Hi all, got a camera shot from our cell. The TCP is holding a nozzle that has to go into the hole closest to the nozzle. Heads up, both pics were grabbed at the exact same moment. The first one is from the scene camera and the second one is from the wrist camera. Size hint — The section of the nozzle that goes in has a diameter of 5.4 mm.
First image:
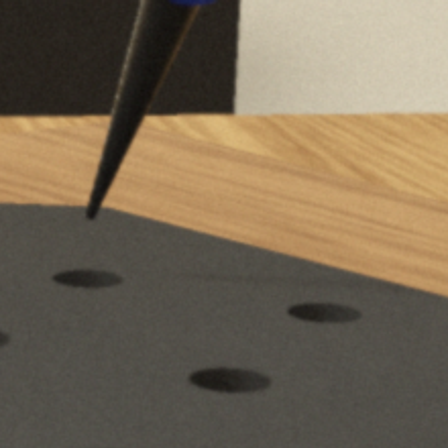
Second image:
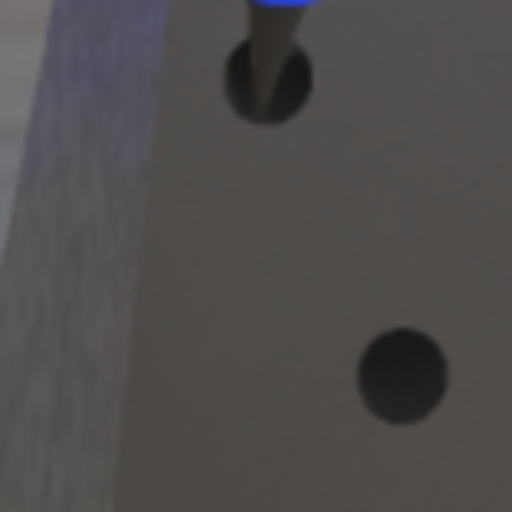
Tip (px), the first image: (90, 216)
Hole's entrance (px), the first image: (87, 278)
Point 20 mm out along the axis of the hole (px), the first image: (93, 78)
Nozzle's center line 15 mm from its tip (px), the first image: (134, 98)
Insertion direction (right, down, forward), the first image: [-0.03, 0.94, 0.35]
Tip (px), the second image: (262, 97)
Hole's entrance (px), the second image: (267, 79)
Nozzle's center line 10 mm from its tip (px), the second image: (269, 49)
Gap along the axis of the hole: 6.4 mm
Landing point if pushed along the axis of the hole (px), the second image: (266, 79)
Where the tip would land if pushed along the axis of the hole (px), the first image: (88, 278)
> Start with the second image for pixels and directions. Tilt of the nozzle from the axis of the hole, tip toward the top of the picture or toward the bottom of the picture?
Down
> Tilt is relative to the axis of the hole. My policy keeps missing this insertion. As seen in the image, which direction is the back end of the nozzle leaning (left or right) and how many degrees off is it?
Right, 5 degrees
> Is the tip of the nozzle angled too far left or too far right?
Too far left
